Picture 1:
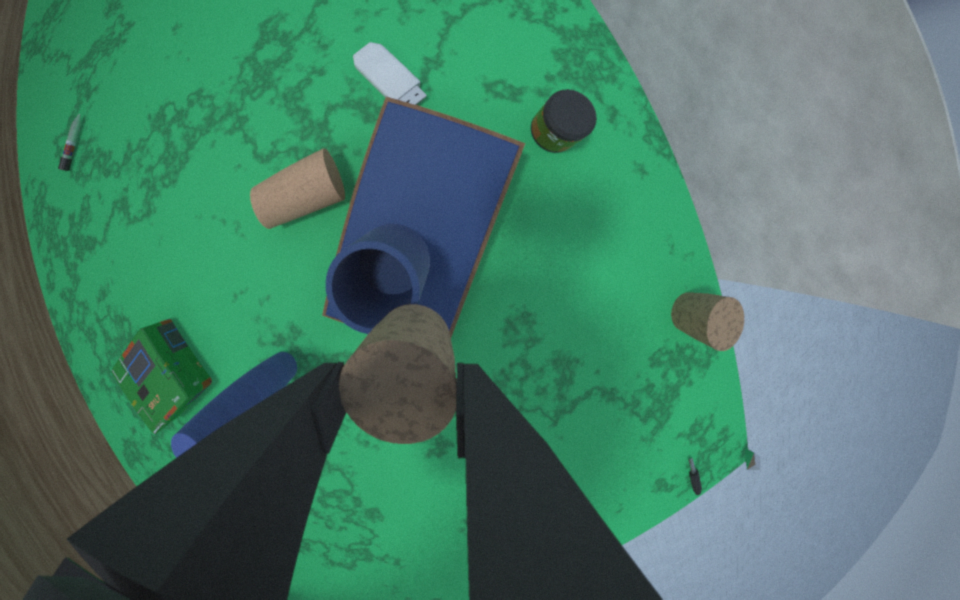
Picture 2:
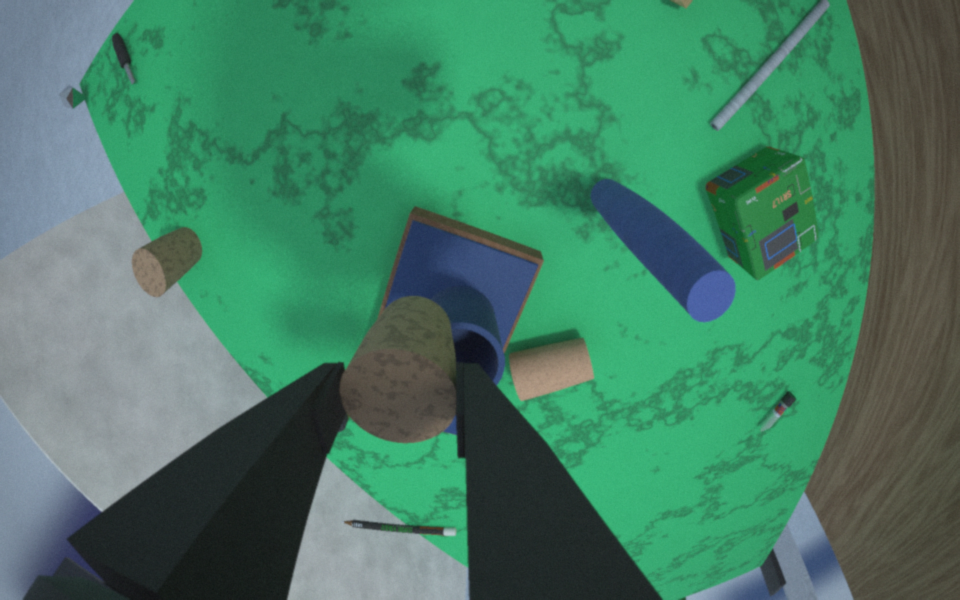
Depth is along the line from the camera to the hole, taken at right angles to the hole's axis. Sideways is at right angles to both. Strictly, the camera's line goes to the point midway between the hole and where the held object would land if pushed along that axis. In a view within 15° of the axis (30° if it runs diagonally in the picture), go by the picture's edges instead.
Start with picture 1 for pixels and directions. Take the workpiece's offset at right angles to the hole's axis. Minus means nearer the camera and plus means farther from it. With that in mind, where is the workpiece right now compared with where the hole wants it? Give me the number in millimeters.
+8.3 mm

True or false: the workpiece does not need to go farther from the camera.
True

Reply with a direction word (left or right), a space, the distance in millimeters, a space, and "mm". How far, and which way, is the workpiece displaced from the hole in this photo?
right 22.4 mm

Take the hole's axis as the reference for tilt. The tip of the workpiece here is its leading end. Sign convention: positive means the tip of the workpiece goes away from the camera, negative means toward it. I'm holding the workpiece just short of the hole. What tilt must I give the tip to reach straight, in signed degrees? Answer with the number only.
-3.3
